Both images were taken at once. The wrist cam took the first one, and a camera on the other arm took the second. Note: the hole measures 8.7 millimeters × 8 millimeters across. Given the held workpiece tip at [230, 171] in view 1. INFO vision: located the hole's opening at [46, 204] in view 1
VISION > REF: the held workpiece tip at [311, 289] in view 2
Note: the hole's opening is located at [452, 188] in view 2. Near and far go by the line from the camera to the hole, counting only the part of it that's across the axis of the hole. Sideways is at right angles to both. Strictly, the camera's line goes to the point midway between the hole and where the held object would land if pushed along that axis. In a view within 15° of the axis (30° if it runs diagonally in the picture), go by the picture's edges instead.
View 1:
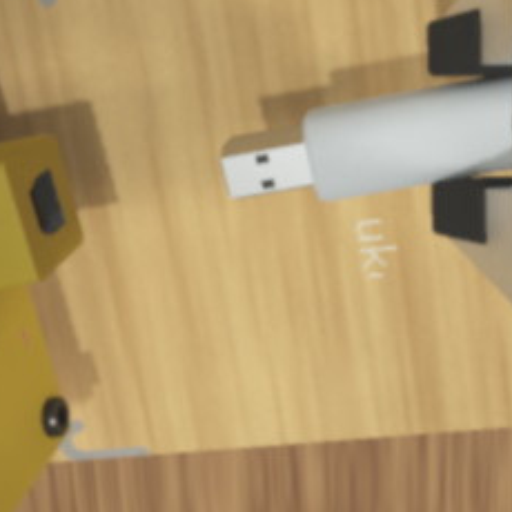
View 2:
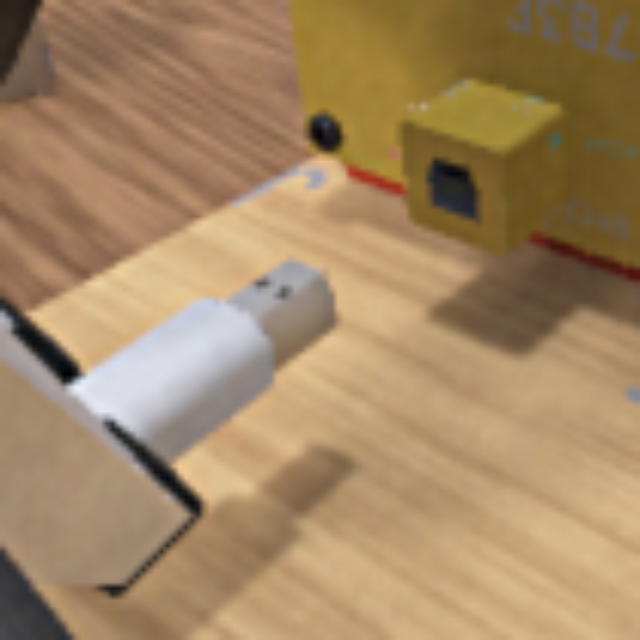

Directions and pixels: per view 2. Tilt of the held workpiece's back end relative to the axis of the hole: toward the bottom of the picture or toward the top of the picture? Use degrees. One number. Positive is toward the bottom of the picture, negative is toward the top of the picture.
0.0

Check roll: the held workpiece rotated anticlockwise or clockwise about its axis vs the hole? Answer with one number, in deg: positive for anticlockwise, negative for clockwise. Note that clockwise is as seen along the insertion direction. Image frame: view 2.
0.0
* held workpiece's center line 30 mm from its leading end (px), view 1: [444, 132]
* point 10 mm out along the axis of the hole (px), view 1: [114, 192]
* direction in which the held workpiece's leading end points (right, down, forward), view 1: [-0.98, 0.18, 0.11]
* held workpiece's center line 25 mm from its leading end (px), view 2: [145, 407]
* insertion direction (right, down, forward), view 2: [0.54, -0.41, 0.73]
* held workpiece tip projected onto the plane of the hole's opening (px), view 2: [453, 188]
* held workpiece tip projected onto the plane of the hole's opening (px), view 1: [46, 204]
